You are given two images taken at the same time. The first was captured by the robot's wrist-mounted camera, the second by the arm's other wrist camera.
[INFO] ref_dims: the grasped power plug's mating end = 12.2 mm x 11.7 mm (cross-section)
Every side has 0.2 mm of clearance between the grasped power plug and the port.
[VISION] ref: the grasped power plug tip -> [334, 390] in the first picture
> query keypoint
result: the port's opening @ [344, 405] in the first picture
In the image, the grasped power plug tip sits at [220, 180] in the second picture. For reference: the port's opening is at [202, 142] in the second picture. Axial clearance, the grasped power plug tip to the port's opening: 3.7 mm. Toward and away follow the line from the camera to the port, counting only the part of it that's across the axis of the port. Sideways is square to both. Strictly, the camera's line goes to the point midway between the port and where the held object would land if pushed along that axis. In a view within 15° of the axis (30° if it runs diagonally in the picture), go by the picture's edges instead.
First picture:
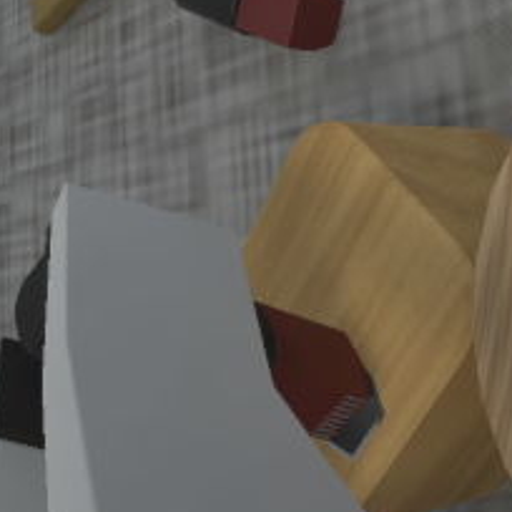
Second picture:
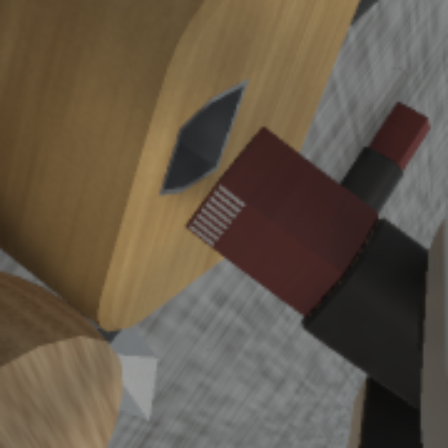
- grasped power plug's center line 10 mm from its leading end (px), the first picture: [280, 375]
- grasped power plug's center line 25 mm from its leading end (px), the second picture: [389, 306]
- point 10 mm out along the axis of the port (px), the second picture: [270, 187]
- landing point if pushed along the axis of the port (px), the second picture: [196, 163]
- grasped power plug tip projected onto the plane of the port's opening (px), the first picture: [354, 388]
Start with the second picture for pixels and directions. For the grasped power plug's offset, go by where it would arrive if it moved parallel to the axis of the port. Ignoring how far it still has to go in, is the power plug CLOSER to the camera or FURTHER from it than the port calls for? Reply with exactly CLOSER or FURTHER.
FURTHER
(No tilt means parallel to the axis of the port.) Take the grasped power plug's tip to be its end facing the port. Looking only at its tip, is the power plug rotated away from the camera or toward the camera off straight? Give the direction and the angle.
Toward the camera, 17°
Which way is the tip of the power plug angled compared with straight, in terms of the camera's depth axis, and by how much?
Toward the camera, 17°
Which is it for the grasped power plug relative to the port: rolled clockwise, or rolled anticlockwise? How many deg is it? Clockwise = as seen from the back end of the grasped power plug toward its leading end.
clockwise, 1°
